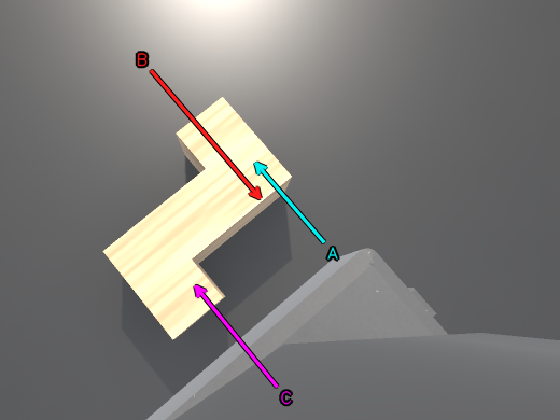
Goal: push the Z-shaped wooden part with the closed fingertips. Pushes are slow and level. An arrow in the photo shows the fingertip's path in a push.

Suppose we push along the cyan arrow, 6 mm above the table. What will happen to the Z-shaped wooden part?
It slides, and turns counterclockwise by about 30° (seen from above).
